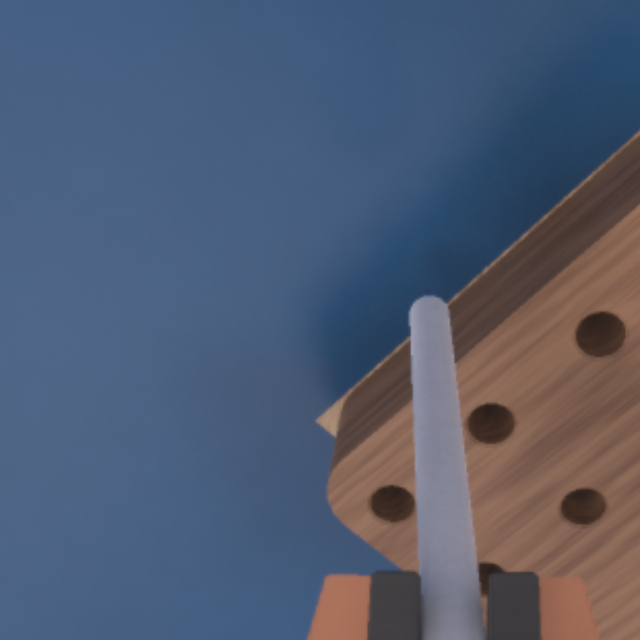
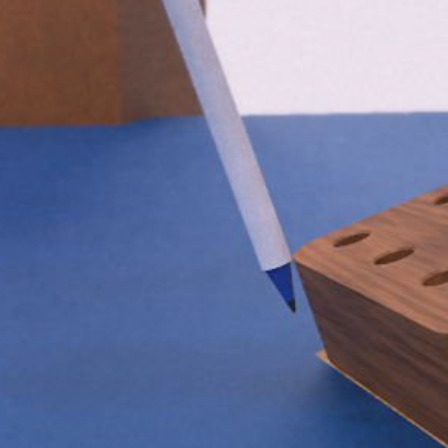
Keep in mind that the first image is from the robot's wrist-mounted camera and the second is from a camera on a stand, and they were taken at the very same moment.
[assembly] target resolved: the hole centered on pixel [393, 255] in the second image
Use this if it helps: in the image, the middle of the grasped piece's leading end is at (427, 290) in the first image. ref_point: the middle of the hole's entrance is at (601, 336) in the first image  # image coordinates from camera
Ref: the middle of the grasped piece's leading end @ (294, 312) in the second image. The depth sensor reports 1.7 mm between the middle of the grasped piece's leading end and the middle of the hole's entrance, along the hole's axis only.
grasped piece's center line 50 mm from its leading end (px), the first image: (437, 416)
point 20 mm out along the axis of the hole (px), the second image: (367, 176)
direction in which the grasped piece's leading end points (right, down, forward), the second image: [0.35, 0.92, 0.19]
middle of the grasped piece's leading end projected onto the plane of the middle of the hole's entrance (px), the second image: (297, 319)
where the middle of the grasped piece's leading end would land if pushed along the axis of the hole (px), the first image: (427, 286)
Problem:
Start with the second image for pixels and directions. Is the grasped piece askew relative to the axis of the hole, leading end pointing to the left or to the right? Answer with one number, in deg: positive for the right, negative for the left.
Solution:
1
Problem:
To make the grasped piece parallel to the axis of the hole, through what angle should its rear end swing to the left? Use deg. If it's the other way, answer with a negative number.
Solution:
-1
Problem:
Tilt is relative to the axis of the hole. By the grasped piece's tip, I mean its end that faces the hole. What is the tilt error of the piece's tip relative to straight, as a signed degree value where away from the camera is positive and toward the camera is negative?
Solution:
-4°
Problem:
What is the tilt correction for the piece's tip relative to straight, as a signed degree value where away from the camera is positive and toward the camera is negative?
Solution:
+4°
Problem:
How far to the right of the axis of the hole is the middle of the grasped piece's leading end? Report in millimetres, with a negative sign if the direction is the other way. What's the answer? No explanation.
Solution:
-25.3
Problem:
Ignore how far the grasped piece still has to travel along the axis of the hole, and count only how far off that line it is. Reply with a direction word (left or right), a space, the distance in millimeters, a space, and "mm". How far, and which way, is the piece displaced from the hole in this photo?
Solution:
left 25.3 mm
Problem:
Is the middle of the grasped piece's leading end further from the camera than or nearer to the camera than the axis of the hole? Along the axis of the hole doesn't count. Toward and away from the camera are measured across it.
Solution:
nearer
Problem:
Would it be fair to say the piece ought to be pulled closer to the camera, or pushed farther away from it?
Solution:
pushed
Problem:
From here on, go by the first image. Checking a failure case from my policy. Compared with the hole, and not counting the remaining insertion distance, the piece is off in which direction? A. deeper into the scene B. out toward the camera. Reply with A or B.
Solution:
B
